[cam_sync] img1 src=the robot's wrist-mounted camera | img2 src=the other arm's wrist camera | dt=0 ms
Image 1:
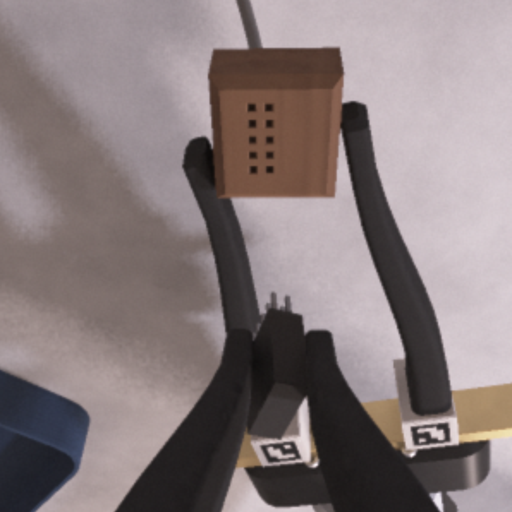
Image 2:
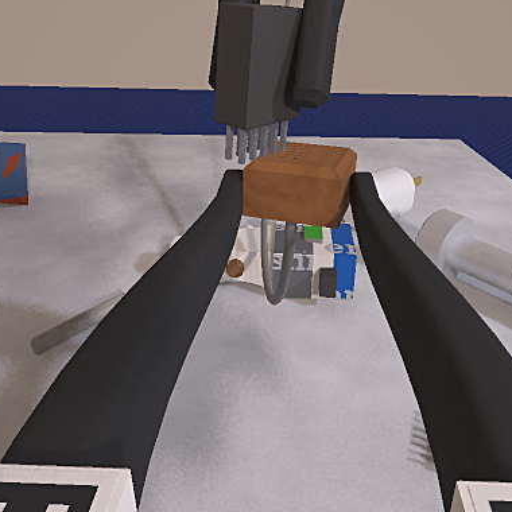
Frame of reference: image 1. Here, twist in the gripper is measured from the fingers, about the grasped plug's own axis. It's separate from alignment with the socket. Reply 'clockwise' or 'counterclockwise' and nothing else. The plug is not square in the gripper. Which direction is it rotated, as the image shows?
clockwise

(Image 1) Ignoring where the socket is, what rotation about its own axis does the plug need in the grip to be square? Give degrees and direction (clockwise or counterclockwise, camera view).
19° counterclockwise

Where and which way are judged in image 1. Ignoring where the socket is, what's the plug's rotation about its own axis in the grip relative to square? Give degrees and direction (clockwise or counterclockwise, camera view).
19° clockwise

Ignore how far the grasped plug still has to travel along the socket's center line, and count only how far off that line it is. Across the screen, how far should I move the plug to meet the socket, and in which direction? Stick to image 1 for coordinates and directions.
3.5 mm to the left

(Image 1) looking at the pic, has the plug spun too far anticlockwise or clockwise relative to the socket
clockwise

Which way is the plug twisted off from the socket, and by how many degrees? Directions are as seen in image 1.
Clockwise, 19°

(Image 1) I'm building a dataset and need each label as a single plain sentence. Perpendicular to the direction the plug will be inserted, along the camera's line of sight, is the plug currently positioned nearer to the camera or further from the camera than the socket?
It is positioned further from the camera.

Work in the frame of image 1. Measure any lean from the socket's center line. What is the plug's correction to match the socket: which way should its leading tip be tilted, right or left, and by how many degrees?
Right, 4 degrees

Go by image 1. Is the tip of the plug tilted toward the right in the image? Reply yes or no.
no
